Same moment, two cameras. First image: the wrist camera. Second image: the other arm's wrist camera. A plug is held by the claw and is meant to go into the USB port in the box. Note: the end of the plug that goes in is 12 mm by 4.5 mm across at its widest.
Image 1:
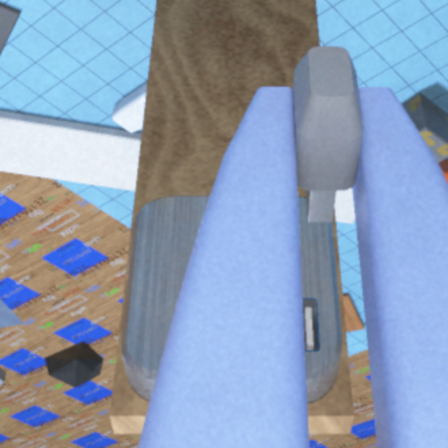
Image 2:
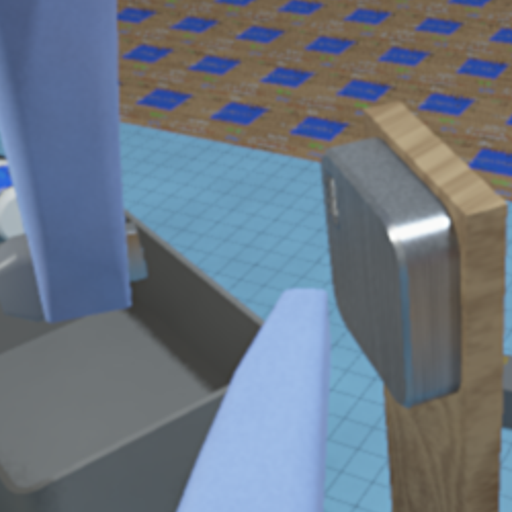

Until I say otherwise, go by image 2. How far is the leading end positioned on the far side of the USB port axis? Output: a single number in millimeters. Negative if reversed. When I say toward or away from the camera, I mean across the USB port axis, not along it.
0

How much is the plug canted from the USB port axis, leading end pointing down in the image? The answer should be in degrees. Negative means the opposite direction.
0

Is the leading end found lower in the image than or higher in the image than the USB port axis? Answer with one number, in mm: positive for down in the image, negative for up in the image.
0

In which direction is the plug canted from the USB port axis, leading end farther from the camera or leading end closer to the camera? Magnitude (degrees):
0 degrees

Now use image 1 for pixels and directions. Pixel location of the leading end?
[318, 196]

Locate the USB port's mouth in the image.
[305, 324]

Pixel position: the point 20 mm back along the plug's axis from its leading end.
[325, 119]

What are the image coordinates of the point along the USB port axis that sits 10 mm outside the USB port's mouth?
[307, 299]

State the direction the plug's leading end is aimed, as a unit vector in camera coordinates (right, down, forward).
[0.00, 0.68, 0.73]

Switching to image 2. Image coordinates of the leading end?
[141, 249]

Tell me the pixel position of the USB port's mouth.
[332, 200]

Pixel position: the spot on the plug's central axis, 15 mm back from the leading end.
[72, 267]

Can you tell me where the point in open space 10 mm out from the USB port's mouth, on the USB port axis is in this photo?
[291, 210]

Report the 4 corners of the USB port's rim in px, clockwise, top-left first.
[326, 170], [334, 180], [338, 228], [330, 218]

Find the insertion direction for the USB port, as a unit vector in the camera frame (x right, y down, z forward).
[0.92, -0.28, 0.28]

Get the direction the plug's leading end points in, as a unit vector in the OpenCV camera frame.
[0.92, -0.28, 0.28]

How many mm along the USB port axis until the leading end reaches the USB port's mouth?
45 mm

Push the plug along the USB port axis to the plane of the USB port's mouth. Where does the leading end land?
[332, 200]

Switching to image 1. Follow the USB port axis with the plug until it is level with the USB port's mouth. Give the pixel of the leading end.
[305, 323]
